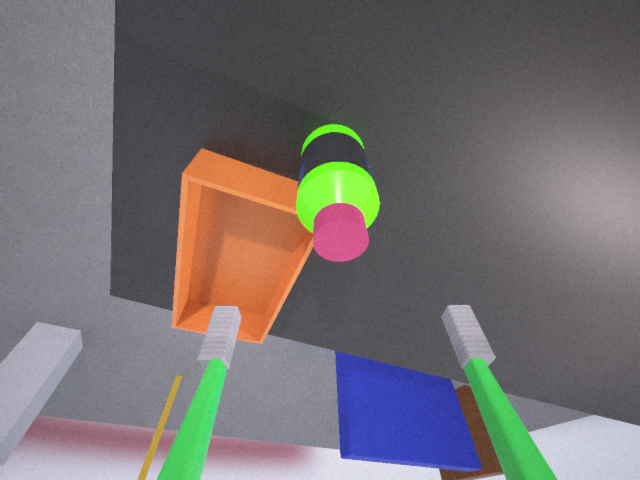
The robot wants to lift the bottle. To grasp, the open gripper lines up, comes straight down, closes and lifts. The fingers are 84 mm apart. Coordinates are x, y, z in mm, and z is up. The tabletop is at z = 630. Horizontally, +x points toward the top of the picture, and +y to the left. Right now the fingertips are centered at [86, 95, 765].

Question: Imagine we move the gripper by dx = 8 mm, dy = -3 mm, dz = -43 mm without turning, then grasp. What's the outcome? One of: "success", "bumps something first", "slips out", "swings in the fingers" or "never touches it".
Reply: success
